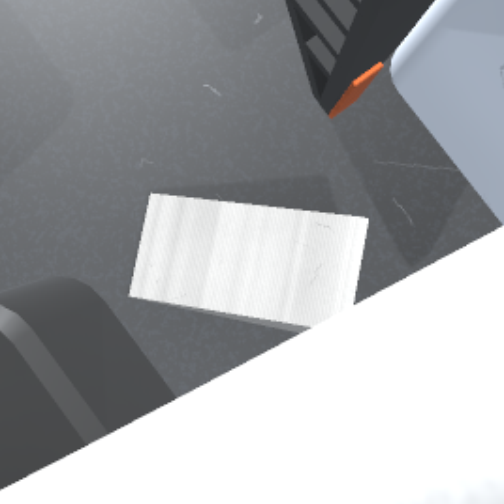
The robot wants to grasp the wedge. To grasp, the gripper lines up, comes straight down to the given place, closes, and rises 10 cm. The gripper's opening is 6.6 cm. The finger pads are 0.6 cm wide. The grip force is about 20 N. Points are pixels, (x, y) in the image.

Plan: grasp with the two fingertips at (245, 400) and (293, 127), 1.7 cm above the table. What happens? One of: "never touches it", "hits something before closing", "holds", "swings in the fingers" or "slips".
holds
